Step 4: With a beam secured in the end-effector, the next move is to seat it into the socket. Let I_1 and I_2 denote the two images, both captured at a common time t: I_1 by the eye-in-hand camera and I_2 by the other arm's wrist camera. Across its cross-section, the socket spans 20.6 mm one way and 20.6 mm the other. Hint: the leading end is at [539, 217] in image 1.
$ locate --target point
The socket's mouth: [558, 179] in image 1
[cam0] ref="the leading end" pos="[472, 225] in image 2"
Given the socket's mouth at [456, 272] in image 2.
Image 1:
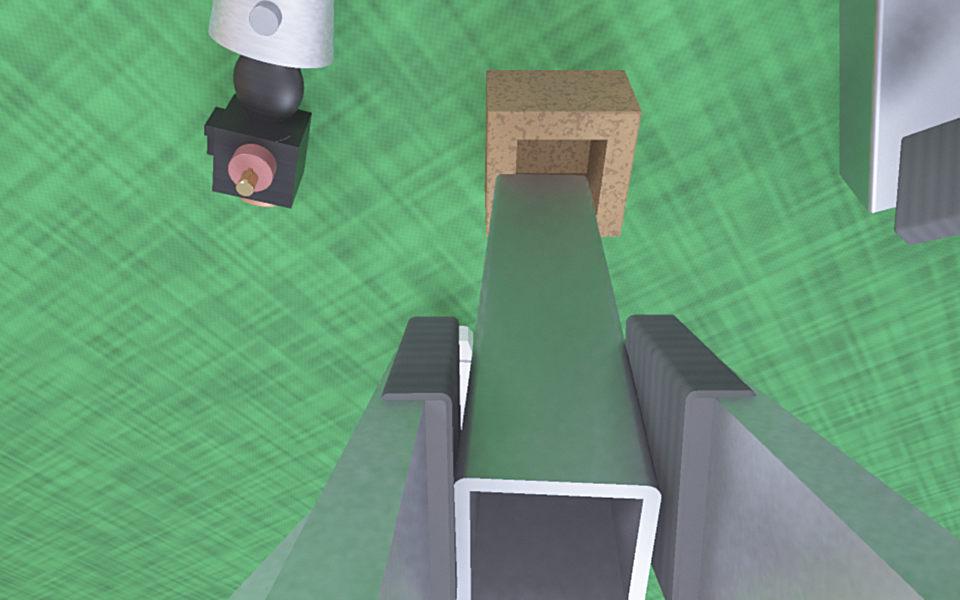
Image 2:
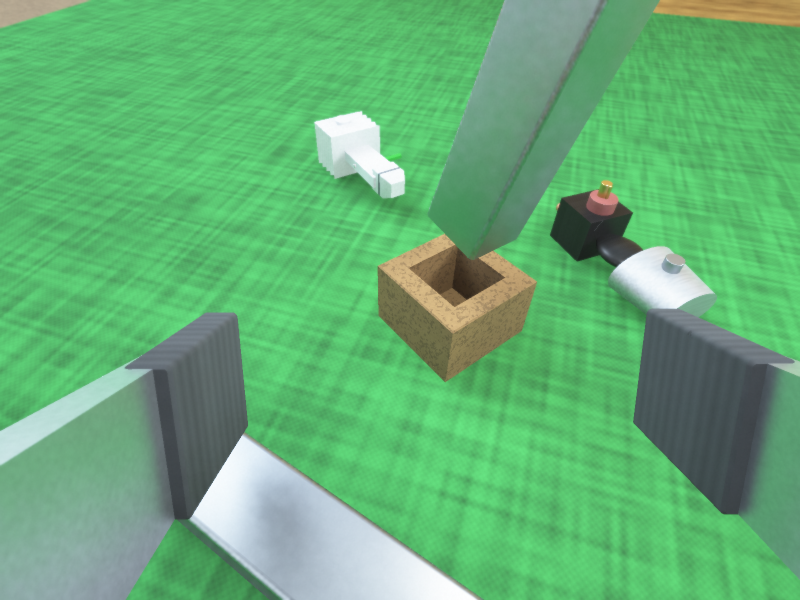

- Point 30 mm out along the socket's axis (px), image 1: [573, 256]
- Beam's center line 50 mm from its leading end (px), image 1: [543, 333]
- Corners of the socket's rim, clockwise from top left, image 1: [517, 139], [607, 139], [597, 215], [513, 215]
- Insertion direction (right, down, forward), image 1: [-0.01, -0.66, 0.75]
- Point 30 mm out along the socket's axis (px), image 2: [469, 185]
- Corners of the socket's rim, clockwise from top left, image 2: [408, 268], [458, 243], [505, 277], [454, 307]
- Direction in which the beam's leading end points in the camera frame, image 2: [-0.22, 0.59, 0.78]
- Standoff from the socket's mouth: 0.0141 m
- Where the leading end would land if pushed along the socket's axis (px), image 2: [466, 263]
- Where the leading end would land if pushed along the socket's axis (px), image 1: [535, 184]

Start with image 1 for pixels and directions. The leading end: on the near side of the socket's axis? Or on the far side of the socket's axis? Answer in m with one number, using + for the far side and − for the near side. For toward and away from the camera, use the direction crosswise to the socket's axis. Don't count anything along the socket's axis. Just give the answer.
0.0002

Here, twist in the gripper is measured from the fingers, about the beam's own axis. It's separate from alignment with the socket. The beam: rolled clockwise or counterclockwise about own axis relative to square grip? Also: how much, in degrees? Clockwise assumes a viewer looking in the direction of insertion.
0 deg

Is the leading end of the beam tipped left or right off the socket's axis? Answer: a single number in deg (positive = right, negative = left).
2

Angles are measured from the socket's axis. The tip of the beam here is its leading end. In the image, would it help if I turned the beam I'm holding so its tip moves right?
No

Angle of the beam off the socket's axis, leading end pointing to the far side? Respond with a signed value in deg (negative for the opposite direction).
14

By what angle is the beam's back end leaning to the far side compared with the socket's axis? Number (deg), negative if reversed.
-14

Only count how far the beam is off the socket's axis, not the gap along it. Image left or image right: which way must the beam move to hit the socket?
Image right

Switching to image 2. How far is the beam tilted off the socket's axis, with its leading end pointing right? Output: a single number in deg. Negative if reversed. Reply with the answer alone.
-13

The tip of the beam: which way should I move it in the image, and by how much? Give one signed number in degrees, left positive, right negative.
-13°
